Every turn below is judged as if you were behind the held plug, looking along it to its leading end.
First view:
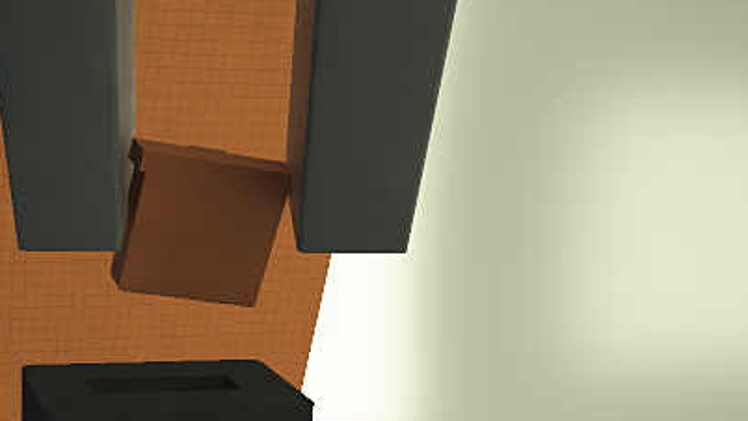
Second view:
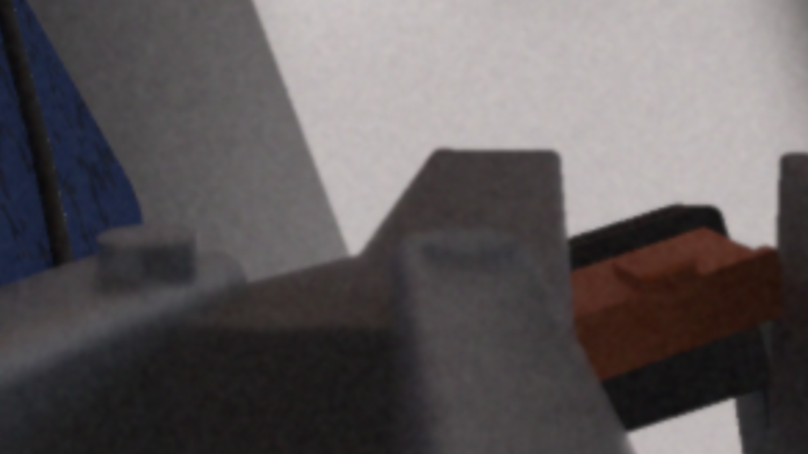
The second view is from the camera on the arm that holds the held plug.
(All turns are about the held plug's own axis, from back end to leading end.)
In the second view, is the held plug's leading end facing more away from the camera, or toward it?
away
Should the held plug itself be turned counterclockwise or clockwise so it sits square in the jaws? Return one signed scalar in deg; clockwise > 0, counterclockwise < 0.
17
